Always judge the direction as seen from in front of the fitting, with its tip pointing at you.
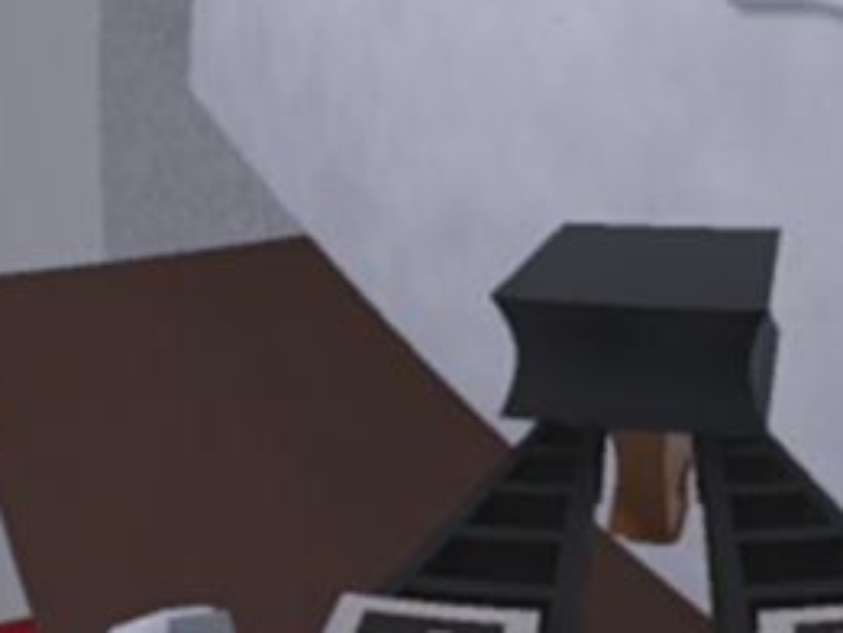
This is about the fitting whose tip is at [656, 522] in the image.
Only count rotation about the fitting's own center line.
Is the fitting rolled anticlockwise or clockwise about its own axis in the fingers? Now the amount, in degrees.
anticlockwise, 10°
